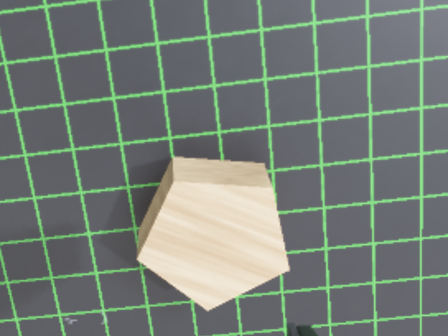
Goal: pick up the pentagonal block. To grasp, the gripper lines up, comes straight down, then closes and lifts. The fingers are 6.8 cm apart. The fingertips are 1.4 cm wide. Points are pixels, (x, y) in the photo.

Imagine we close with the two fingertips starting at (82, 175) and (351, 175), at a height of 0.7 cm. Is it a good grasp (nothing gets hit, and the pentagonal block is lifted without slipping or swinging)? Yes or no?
Yes
